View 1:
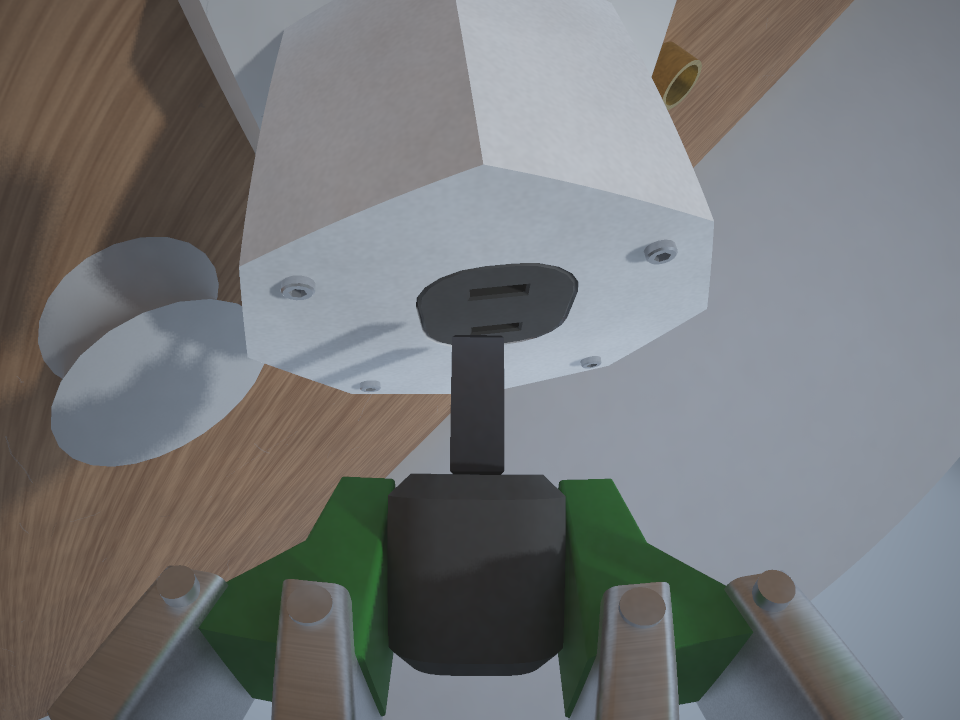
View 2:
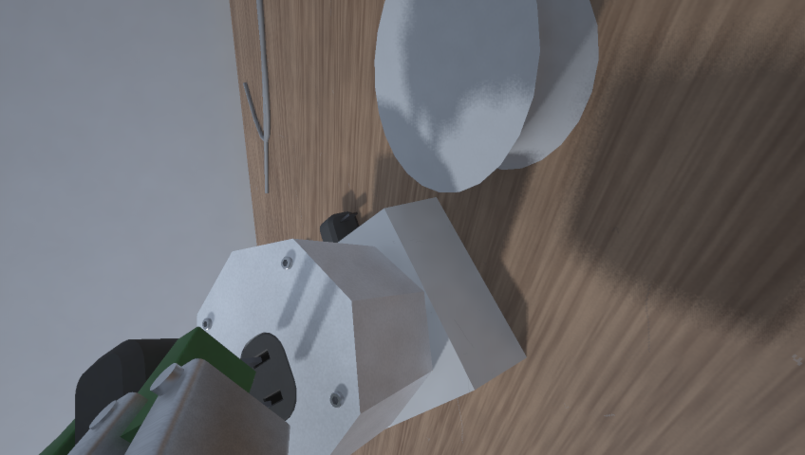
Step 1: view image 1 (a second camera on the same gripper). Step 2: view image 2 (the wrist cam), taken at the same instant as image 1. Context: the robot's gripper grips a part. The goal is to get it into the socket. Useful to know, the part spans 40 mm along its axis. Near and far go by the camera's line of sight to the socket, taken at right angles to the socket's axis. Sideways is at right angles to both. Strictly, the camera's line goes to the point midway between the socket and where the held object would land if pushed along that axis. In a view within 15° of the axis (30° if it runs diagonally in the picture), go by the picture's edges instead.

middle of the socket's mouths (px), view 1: (496, 312)
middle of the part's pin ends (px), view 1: (477, 348)
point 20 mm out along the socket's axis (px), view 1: (515, 452)
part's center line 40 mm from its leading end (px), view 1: (475, 645)
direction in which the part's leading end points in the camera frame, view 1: [0.01, -0.97, 0.22]
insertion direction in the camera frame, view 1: [-0.11, -0.94, 0.32]
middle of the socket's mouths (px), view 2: (266, 378)
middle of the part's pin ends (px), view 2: (259, 384)
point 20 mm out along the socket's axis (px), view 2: (204, 399)
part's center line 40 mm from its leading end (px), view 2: (100, 412)
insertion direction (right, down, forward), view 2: [0.48, 0.10, 0.87]
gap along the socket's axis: 6 mm
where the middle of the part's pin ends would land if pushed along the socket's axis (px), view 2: (275, 379)
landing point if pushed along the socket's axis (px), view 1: (473, 310)

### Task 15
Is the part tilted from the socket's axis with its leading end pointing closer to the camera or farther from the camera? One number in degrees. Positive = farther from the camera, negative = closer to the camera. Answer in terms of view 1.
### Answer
-5

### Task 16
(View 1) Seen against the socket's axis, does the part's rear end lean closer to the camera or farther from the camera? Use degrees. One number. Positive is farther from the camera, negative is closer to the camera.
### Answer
+5

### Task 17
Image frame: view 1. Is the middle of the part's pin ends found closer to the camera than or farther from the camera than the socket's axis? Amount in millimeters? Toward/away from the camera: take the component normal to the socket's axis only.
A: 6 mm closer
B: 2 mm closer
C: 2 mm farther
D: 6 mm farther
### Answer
B

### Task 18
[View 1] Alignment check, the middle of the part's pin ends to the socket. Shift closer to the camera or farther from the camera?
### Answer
farther

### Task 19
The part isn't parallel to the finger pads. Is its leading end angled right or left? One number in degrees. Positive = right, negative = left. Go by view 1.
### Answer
0

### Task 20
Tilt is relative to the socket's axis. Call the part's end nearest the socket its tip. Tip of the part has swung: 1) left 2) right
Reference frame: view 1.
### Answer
2

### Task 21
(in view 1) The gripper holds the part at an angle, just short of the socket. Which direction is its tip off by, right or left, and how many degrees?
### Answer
Right, 7 degrees

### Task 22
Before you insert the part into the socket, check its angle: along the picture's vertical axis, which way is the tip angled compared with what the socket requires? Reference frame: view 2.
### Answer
Down

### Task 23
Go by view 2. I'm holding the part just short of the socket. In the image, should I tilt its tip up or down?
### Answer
Up
